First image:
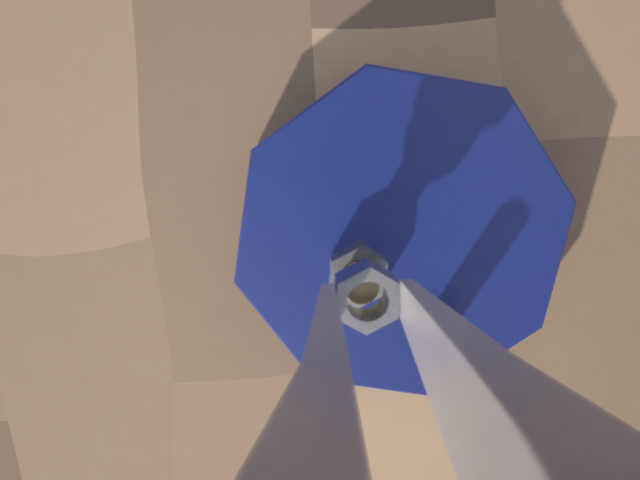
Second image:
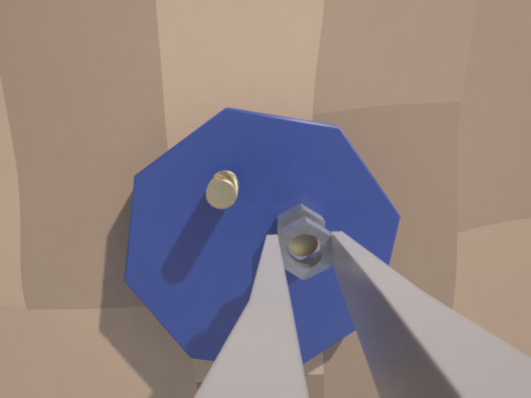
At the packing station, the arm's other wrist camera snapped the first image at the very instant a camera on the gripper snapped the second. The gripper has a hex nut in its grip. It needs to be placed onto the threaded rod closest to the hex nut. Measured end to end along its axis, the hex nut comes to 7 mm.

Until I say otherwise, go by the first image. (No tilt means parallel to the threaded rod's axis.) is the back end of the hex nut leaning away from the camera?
yes
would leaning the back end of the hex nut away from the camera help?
no
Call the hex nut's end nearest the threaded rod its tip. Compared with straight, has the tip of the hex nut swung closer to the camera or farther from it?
closer
